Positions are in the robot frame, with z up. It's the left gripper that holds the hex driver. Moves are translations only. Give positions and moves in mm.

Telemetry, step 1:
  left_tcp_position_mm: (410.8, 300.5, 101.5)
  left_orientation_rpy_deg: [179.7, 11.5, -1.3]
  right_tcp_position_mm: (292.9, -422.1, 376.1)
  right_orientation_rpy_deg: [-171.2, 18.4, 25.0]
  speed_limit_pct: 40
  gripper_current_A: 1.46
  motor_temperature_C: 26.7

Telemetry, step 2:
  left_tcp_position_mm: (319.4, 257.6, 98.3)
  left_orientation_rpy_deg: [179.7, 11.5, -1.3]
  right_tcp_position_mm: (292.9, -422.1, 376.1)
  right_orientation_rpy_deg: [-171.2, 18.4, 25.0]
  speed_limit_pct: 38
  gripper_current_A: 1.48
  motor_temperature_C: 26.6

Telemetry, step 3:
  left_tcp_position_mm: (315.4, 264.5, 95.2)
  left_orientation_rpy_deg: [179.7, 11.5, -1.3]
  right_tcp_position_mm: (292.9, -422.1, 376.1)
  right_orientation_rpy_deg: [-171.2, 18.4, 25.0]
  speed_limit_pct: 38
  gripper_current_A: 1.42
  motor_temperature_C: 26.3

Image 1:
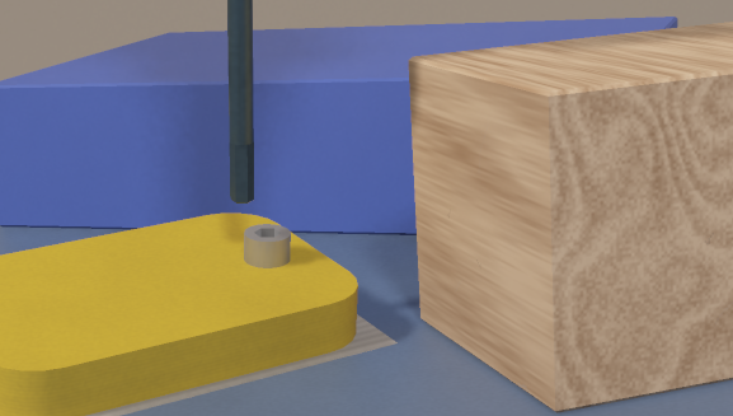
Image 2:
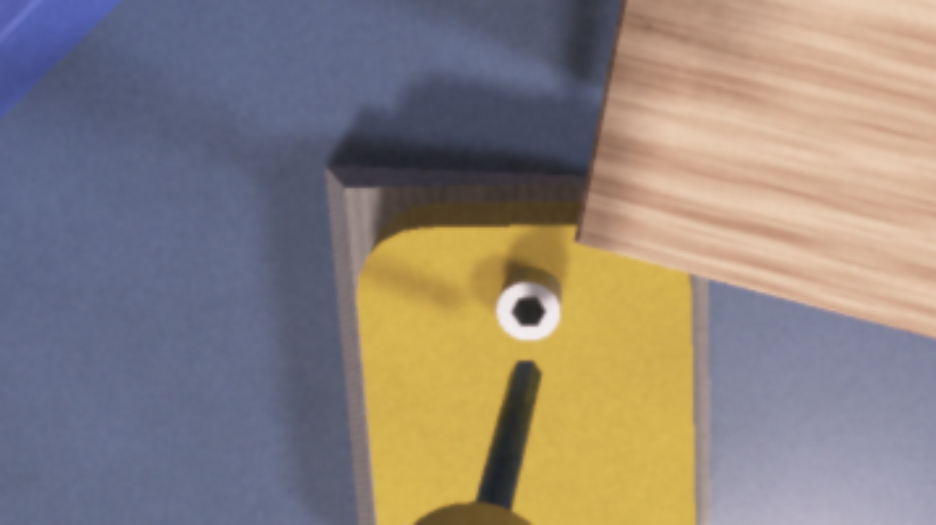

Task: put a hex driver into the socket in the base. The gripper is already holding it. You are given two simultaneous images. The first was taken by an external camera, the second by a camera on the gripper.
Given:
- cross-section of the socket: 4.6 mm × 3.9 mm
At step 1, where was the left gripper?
(410.8, 300.5, 101.5)

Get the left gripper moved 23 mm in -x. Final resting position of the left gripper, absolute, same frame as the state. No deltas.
(292.4, 264.5, 95.2)

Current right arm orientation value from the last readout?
[-171.2, 18.4, 25.0]
